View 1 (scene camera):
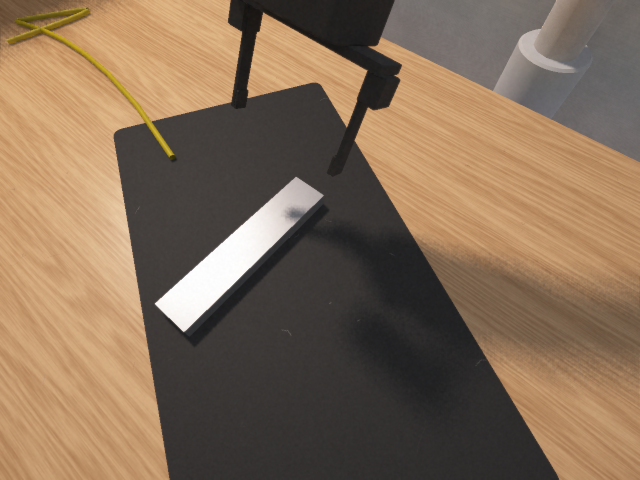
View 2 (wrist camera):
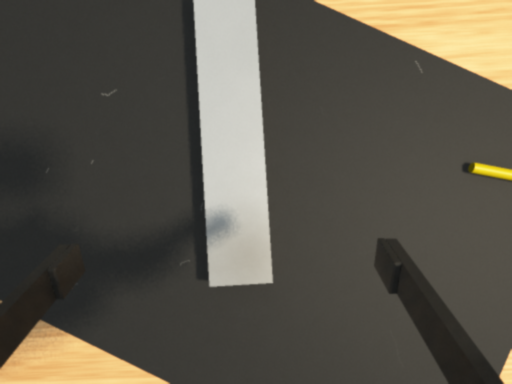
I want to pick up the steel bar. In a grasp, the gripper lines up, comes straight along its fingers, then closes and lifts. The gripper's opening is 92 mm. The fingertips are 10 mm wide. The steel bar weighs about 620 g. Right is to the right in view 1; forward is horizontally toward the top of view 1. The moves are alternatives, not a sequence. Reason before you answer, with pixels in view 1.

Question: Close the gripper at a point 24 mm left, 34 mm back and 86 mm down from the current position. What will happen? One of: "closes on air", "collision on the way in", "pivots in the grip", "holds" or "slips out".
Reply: Open fingertips: (226, 208) and (297, 268)
Their height above the table: 8 mm
Way in: clear.
The fingers overlap it by 9 mm from their tips.
Width at the pads: 34 mm
Once gripped, the pads press on it head-on.
Weight: about 620 g
Center of mass: (248, 248)
The pads can hold that.
Answer: holds

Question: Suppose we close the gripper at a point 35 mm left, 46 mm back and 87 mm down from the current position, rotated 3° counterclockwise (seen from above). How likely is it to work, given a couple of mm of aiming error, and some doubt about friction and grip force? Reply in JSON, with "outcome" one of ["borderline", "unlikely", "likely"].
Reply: Open fingertips: (210, 221) and (286, 280)
Their height above the table: 7 mm
Way in: clear.
The fingers overlap it by 10 mm from their tips.
Width at the pads: 34 mm
Once gripped, the pads press on it head-on.
Weight: about 620 g
Center of mass: (248, 248)
The pads can hold that.
Answer: {"outcome": "likely"}

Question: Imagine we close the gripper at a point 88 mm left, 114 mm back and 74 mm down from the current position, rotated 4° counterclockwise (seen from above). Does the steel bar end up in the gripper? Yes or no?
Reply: Open fingertips: (124, 285) and (206, 360)
Their height above the table: 20 mm
Way in: clear.
Between the pads: nothing. They close 10 mm to the side of it.
Answer: No
